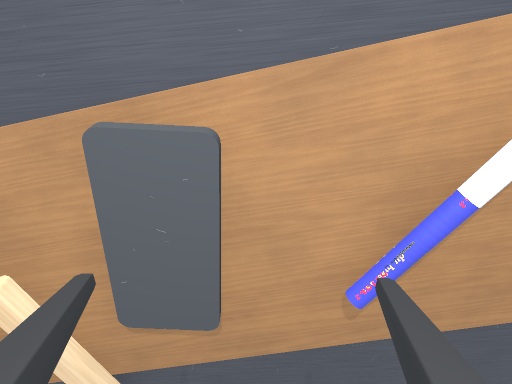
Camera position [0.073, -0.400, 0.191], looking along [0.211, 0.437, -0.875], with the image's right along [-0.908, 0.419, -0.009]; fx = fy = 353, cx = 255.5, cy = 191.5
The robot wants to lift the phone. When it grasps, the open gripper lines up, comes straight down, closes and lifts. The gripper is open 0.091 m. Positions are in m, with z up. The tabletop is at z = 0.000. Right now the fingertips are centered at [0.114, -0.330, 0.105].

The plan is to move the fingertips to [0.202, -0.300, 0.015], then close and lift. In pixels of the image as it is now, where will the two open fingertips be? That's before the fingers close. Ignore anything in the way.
[69, 255] and [212, 257]

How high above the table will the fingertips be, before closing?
0.015 m

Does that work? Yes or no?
No

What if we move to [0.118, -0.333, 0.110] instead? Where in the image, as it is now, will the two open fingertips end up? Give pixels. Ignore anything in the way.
[73, 288] and [366, 292]

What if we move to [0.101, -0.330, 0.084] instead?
[147, 227] and [394, 230]
